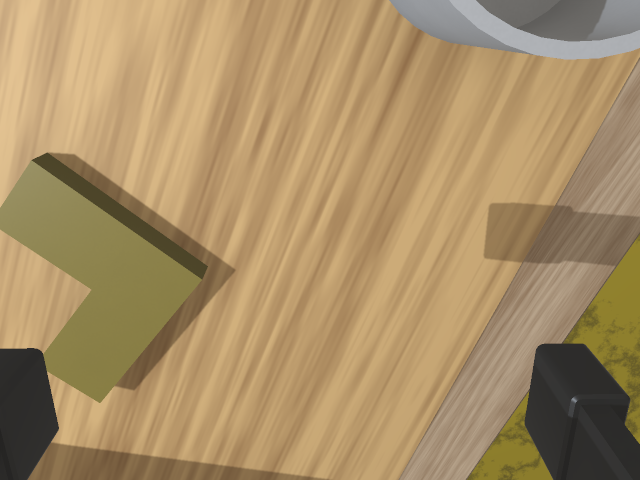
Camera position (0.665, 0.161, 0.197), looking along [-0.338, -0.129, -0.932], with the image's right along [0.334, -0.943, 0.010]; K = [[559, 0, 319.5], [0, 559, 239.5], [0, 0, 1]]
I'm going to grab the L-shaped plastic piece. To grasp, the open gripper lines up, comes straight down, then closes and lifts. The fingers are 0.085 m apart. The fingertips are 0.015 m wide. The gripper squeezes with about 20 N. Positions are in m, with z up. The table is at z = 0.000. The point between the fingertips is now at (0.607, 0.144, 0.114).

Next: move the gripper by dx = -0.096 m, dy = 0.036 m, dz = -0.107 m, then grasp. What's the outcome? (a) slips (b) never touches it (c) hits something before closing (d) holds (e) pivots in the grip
a

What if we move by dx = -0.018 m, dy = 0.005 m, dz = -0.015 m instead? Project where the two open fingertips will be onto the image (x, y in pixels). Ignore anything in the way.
(45, 407) and (442, 403)

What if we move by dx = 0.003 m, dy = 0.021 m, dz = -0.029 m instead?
(17, 271) and (403, 268)
